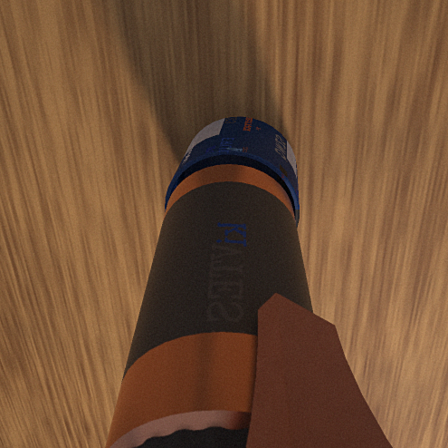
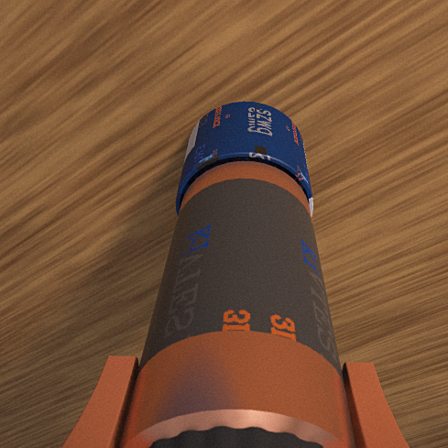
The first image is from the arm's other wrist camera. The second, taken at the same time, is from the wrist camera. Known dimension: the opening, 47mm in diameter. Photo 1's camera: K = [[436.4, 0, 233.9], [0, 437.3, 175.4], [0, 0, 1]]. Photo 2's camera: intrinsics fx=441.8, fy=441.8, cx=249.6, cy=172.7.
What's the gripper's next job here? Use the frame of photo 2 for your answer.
Tilt the gripped jar's tail end 6° farther from the camera, pivoting on its leading end. Then push it straight in.
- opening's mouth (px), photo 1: (231, 213)
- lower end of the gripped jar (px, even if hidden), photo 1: (229, 217)
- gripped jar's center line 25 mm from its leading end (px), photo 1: (228, 263)
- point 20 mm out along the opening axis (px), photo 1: (224, 244)
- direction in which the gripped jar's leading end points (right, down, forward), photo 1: [0.01, -0.49, 0.87]
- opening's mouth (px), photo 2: (244, 210)
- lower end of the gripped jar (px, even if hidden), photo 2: (245, 214)
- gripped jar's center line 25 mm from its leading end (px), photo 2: (243, 261)
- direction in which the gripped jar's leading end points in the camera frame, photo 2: [0.01, -0.49, 0.87]
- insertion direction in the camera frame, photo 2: [0.01, -0.59, 0.81]
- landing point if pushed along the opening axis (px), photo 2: (245, 210)
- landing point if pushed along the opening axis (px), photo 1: (230, 214)
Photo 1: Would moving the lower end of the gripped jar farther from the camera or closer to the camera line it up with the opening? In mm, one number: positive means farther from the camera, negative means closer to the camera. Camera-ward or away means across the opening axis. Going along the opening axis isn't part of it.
0
